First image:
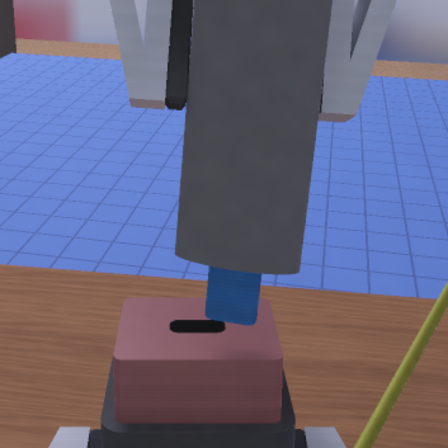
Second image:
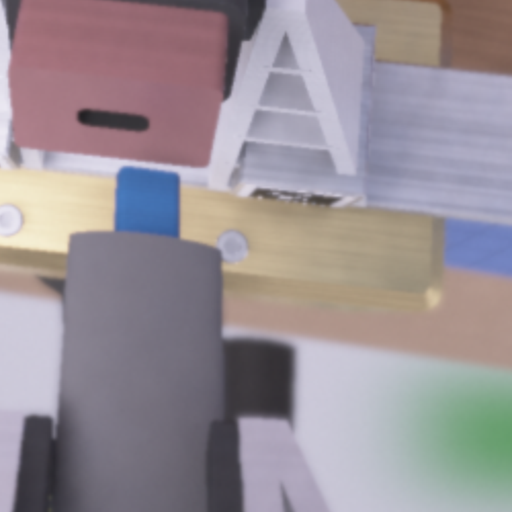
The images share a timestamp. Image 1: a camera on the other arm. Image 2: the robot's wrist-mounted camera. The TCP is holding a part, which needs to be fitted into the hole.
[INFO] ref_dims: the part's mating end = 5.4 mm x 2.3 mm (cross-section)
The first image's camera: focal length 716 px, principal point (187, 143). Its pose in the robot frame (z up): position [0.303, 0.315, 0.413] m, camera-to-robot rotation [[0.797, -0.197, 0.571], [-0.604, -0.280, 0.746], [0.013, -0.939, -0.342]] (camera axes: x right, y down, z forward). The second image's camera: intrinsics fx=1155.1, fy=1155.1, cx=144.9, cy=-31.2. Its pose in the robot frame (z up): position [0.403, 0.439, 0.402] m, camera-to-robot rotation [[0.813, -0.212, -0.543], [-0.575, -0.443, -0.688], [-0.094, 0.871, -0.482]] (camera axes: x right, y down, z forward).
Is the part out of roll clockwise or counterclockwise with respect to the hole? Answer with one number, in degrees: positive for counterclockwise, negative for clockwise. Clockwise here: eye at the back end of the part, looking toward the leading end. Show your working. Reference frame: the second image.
Across its leading end, its midline runs from (117, 170) to (179, 178)
Matched to the hole, that would run from (116, 172) to (180, 175)
So it's rolled about 11° clockwise
=> -11

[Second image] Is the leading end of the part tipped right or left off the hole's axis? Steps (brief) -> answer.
Leading end at (148, 174)
20 mm back along its center line: (141, 417)
If it were straight, that would be at (121, 416)
The difference has a component of 20.5 px right
At about 13.28 px/mm, that's 20.5 / 13.28 = 1.5 mm
Its back end leans asin(1.5 / 20) = 4° that way, so its leading end points left
=> left

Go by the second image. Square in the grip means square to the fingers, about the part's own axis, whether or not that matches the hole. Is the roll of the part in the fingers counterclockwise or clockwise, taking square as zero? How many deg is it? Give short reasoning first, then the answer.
Across its leading end, its midline runs from (117, 170) to (179, 178)
Square in the fingers, that would run from (116, 172) to (180, 175)
So it's rolled about 12° clockwise
=> clockwise, 12 deg

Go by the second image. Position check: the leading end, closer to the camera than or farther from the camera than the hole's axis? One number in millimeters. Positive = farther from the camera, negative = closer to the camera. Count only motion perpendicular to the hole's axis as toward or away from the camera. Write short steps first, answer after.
The second image: leading end at (148, 174), hole at (113, 120)
The first image: leading end at (230, 317), hole at (197, 326)
Let g be the gap along the axis, d the offset away from the second image's camera, and s the offset to the right in the second image
s ≈ 3.5 mm
In the second image it looks 4.1 mm out along the axis: 0.88 g + 0.47 d - 0.01 s = 4.1
In the first image it looks 0.9 mm out along the axis: 0.89 g - 0.46 d = 0.9
Solving: g = 2.8 mm, d = 3.5 mm
=> 3.5
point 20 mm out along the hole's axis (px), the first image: (198, 150)
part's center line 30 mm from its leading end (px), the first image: (259, 30)
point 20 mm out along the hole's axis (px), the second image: (81, 358)
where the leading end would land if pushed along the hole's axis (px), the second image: (151, 144)
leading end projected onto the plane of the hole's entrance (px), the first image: (230, 342)
